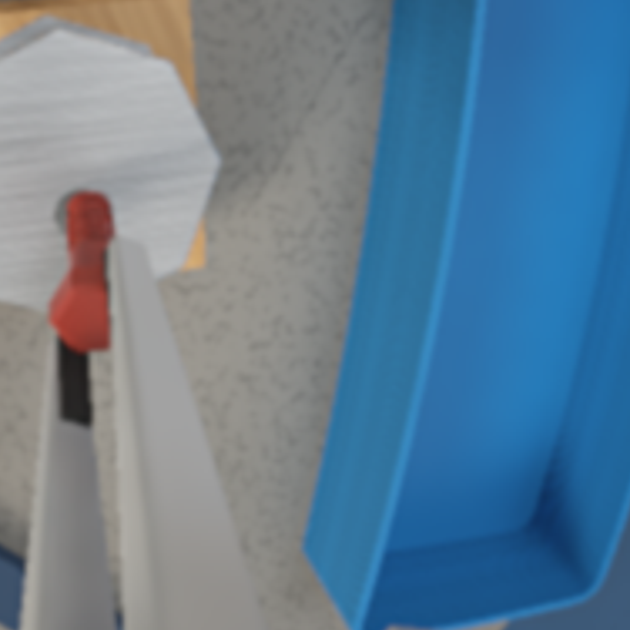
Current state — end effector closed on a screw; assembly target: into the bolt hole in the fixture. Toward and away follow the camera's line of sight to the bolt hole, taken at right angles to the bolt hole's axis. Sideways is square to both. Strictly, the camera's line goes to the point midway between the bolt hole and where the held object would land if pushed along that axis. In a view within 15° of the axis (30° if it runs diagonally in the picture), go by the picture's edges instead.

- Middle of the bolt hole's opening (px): [80, 214]
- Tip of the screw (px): [89, 209]
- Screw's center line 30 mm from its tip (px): [96, 292]
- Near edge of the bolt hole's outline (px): [69, 191]
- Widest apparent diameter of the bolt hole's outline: 53 px
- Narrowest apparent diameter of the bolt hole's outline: 49 px
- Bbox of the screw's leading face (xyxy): [66, 189, 111, 228]
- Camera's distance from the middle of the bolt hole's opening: 21.5 cm
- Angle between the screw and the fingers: 0.0 degrees
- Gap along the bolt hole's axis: 1.3 mm
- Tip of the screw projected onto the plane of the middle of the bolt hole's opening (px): [88, 207]
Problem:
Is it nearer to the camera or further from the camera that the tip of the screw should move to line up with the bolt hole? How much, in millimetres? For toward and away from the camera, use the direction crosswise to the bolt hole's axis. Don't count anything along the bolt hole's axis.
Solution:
Further, 0.6 mm
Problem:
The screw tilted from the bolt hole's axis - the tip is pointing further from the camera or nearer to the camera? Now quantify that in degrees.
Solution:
Nearer, 10.1 degrees
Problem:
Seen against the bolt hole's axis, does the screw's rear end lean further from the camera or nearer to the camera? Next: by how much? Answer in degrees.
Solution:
Further, 10.1 degrees
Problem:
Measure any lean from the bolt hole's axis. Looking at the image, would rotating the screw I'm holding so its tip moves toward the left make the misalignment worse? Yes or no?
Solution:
No
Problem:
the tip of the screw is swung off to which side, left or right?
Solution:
right
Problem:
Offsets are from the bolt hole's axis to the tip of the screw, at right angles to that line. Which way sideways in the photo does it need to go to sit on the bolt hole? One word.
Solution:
left
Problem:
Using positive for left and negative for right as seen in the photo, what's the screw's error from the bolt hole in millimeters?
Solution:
-2.2 mm
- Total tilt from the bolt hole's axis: 14.9 degrees
